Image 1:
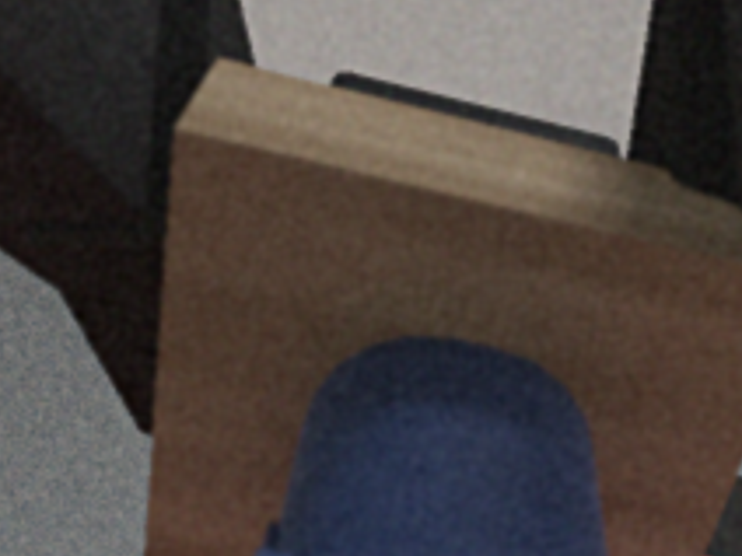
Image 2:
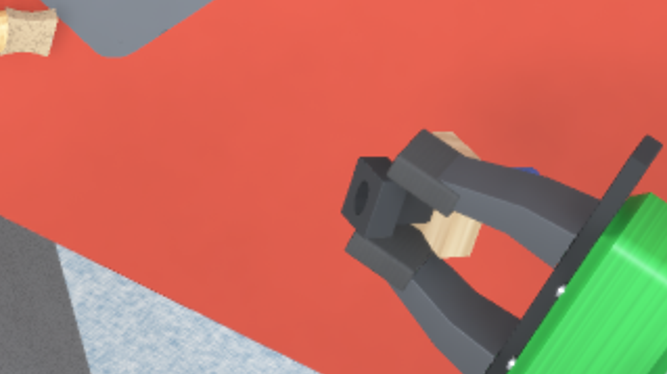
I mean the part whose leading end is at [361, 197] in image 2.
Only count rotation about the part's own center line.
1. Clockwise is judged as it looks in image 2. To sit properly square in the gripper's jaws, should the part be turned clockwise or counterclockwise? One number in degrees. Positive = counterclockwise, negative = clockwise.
-13
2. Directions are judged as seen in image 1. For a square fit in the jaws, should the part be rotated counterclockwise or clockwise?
counterclockwise
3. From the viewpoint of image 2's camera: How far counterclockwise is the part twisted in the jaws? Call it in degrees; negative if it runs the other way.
13
